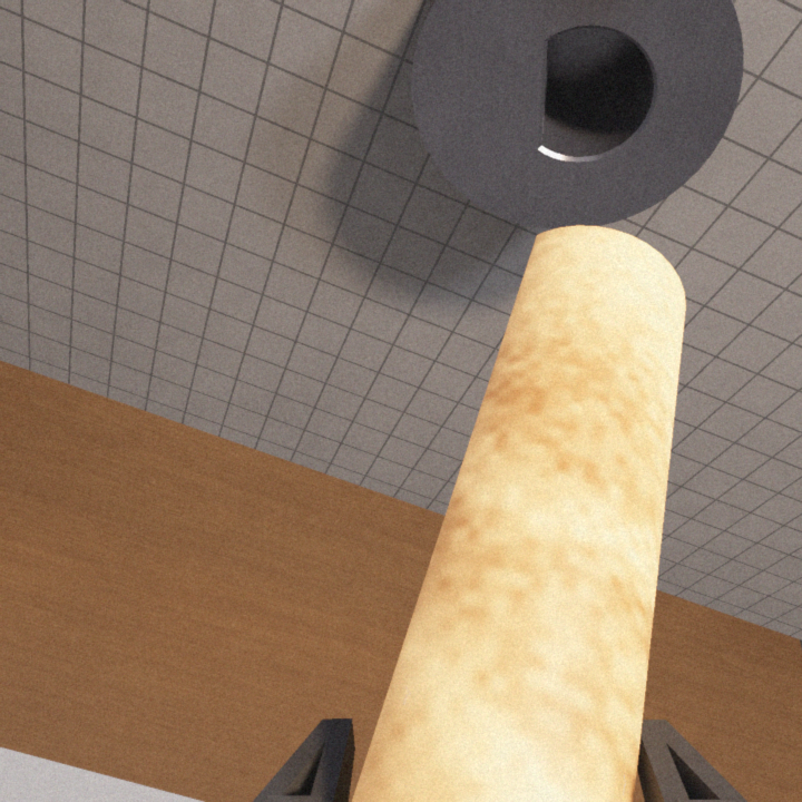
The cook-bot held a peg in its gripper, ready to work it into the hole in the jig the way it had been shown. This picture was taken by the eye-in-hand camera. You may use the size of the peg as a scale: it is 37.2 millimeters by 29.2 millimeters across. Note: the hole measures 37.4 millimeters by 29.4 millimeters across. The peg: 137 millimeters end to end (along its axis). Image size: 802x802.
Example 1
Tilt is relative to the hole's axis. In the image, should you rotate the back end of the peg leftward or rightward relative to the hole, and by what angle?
Rightward, 8.1°
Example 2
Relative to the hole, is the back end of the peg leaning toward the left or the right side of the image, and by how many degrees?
Toward the left side, 8.1 degrees
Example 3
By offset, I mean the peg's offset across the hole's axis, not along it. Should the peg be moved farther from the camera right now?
Yes
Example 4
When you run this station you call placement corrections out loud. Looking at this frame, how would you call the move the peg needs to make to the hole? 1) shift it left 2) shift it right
1
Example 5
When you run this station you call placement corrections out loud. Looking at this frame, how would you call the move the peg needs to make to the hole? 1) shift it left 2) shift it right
1
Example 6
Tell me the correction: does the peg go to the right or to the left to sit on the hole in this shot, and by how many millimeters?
To the left, 1 millimeter
